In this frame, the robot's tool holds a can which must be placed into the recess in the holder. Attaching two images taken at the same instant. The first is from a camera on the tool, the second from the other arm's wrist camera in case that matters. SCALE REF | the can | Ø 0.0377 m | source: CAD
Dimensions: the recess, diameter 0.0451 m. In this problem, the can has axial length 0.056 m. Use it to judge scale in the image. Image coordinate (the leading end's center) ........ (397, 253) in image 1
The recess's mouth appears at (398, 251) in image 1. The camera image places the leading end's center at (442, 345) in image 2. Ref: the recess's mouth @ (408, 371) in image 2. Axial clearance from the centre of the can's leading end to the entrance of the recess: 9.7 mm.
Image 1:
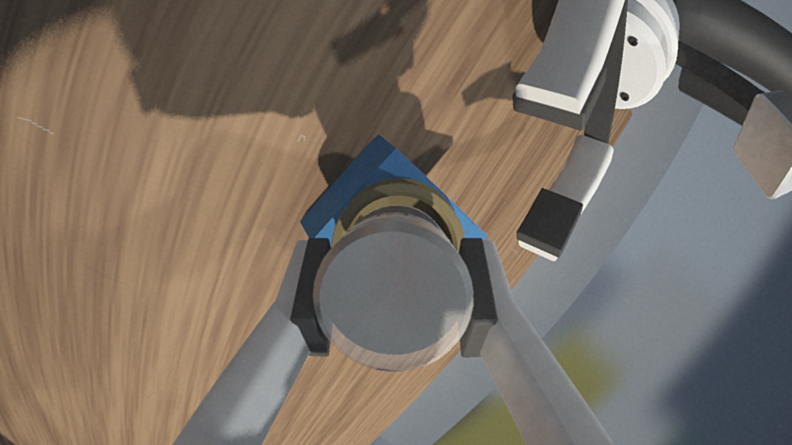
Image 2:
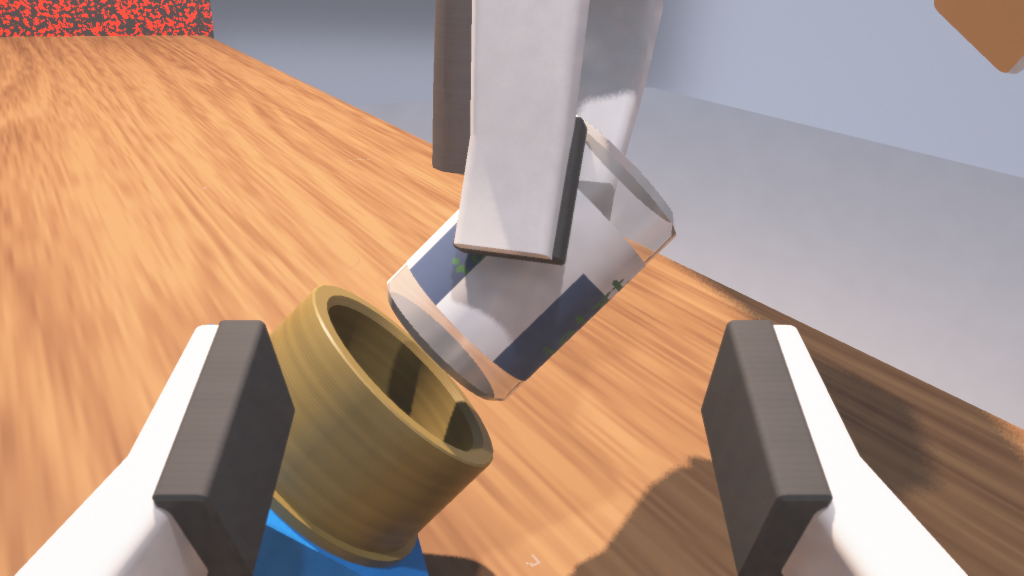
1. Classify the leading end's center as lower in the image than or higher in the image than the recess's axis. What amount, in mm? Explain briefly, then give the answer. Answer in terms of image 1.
Leading end at (397, 253), recess at (398, 251)
Gap along the axis ≈ 9.7 mm
Pushed straight in, it lands at (397, 248)
Its miss has a component of 2.6 px up in the image
Scale that way ≈ 2.42 px/mm
Offset = 2.6 / 2.42 = 1.1 mm
So: 1.1 mm higher
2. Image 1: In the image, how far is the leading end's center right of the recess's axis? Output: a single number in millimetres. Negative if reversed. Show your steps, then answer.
Leading end at (397, 253), recess at (398, 251)
Gap along the axis ≈ 9.7 mm
Pushed straight in, it lands at (397, 248)
Its miss has a component of 1.2 px left
Scale that way ≈ 2.47 px/mm
Offset = 1.2 / 2.47 = 0.5 mm
So: -0.5
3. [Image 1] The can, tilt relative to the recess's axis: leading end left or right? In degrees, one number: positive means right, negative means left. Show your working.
Leading end at (397, 253)
50 mm back along its center line: (393, 296)
If it were straight, that would be at (393, 296)
The difference has a component of 0.6 px left
At about 4.14 px/mm, that's 0.6 / 4.14 = 0.1 mm
Its back end leans asin(0.1 / 50) = 0° that way
So: 0
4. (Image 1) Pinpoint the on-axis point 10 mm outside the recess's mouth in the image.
(398, 256)
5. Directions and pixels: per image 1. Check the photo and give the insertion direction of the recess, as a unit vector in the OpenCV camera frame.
[0.00, -0.13, 0.99]
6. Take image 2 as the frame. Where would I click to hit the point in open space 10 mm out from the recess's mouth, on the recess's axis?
(439, 340)
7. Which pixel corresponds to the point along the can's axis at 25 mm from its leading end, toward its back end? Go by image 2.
(521, 267)
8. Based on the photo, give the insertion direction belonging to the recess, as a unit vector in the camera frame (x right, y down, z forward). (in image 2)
[-0.71, 0.70, 0.09]
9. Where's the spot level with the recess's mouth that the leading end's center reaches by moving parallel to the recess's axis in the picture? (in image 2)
(412, 374)
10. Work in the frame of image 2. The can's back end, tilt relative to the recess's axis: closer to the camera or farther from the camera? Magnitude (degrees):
0 deg
